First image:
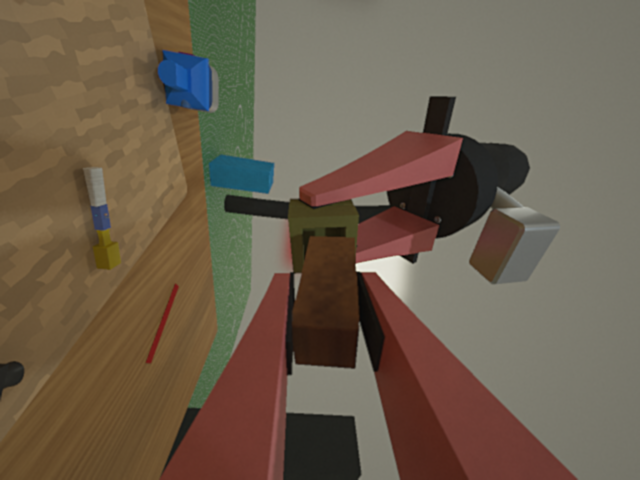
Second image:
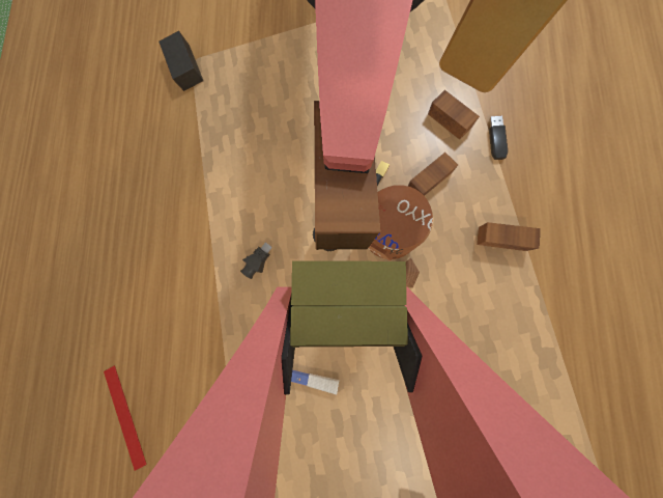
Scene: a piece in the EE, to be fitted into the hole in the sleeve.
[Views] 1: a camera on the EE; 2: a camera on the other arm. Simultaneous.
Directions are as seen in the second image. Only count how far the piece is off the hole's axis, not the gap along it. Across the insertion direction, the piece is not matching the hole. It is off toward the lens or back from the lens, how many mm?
Toward the lens, 3 mm.

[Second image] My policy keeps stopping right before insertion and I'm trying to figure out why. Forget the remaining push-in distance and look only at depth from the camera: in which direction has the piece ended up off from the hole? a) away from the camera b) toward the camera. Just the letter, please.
b

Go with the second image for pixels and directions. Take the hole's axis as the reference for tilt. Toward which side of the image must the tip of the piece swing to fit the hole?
Left

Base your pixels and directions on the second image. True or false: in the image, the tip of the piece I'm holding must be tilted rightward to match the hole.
False

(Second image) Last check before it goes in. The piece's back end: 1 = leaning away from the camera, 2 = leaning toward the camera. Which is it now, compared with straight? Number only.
1

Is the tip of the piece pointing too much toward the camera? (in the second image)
Yes
